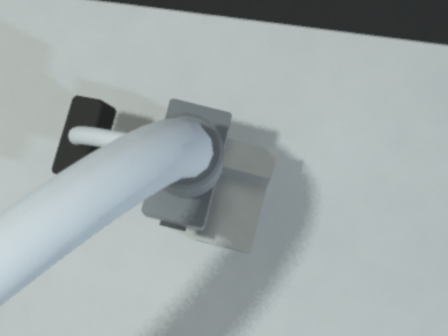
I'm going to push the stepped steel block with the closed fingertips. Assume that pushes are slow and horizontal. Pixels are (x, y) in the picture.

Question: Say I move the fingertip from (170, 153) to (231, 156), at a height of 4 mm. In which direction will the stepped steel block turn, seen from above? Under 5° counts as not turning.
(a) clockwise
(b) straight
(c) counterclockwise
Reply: a
